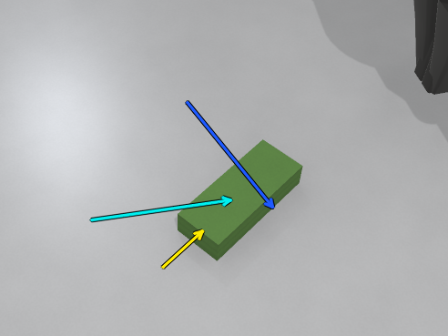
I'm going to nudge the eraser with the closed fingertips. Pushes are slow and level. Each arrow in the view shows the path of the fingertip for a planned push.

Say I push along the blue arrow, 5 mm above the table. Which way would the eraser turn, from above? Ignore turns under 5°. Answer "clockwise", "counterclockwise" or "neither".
clockwise
